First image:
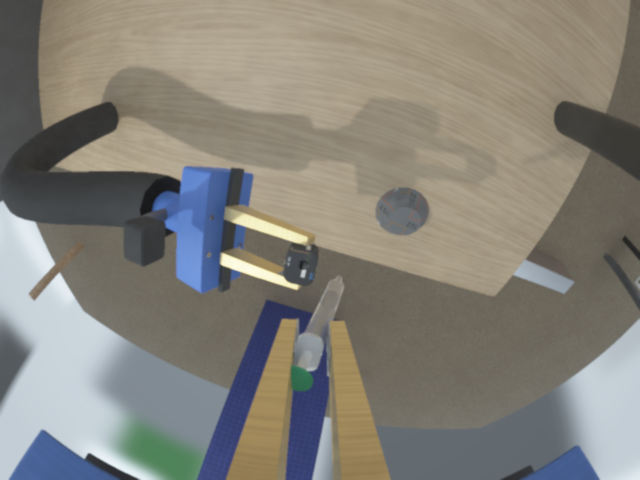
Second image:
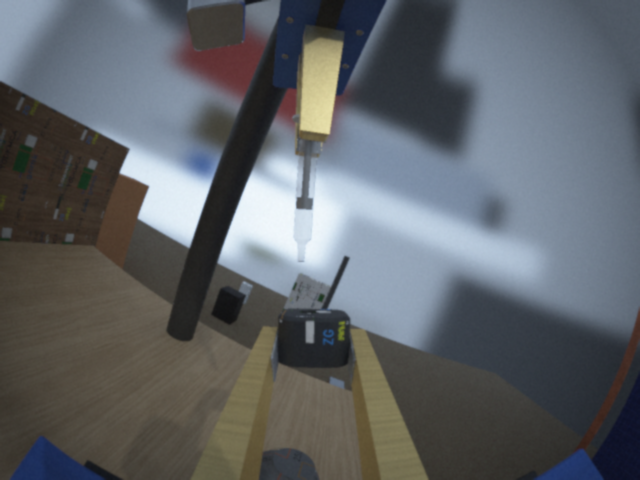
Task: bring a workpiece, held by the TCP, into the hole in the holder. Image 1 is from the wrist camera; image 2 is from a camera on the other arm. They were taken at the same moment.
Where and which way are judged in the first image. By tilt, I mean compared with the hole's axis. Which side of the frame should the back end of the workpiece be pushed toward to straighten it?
Right
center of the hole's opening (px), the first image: (303, 265)
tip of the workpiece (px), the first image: (339, 278)
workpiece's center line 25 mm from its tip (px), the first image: (332, 295)
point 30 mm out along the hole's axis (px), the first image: (299, 282)
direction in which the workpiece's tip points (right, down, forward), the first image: [0.23, -0.26, 0.94]
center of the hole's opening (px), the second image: (308, 311)
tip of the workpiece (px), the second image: (300, 261)
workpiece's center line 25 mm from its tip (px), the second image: (303, 213)
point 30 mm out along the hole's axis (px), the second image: (310, 241)
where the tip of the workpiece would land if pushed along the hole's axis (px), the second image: (299, 303)
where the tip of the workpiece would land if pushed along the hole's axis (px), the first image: (337, 265)
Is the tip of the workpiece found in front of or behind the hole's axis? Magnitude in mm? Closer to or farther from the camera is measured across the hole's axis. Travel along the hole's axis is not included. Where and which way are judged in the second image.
24.6 mm behind
